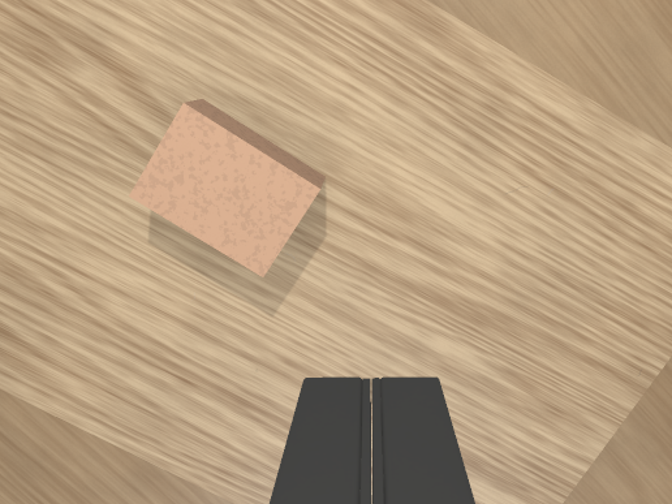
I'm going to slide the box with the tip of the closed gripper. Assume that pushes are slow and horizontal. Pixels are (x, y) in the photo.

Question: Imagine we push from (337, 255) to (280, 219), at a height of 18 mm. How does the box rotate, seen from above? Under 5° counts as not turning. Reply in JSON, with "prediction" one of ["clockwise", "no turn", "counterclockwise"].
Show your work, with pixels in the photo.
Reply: In the photo, it goes mostly left.
The center of mass is at (232, 186).
The push's line passes through the center of mass.
Pushing left, through the center of mass, slides it with almost no turn.
Answer: {"prediction": "no turn"}
